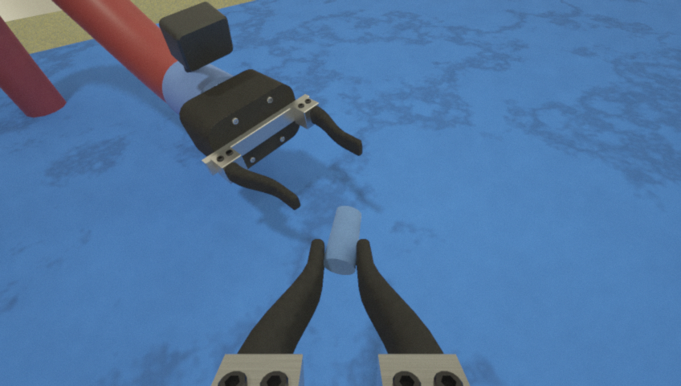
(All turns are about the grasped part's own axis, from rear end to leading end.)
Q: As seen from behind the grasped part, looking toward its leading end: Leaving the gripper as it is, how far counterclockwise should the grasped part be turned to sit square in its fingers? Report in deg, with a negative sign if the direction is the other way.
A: 14

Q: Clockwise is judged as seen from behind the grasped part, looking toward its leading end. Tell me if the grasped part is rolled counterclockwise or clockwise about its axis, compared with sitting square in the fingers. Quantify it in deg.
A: 14° clockwise

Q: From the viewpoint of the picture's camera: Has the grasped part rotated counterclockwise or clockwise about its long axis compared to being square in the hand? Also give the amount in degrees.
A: 14° clockwise

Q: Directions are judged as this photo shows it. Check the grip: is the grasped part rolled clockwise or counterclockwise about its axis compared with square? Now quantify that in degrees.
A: 14° clockwise
